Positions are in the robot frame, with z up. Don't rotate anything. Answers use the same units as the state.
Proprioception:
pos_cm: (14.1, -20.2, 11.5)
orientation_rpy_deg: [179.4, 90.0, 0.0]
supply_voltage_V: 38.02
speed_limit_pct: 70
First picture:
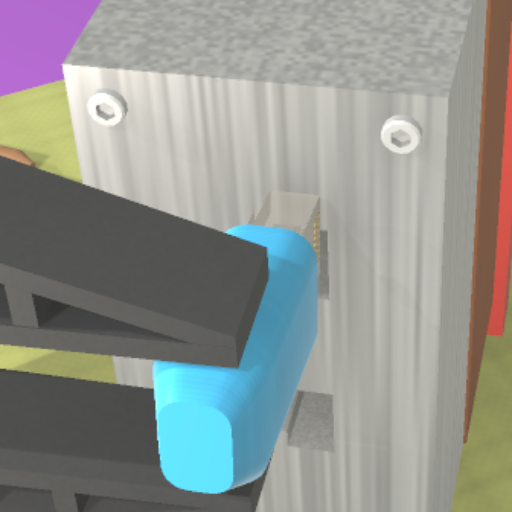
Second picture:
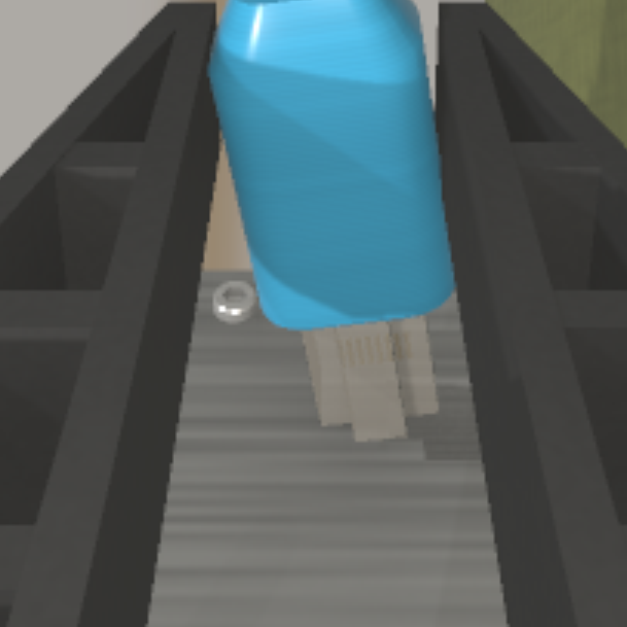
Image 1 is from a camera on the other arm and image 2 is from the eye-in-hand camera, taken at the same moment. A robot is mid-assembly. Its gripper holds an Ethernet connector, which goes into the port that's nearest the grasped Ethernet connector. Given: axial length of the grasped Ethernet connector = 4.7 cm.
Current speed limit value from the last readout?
70%
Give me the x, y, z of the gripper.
(14.1, -20.2, 11.5)
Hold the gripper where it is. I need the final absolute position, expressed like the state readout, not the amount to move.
(14.1, -20.2, 11.5)
